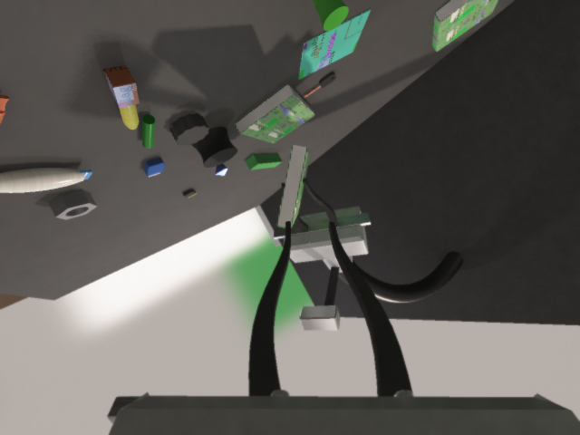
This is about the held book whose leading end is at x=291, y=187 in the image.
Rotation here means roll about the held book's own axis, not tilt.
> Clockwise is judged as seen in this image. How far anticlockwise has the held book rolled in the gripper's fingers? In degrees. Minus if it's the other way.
-23.5
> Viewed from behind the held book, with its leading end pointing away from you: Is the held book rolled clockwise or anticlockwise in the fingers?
anticlockwise
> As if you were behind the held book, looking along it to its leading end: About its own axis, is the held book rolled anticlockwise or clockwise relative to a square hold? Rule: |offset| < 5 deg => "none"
anticlockwise
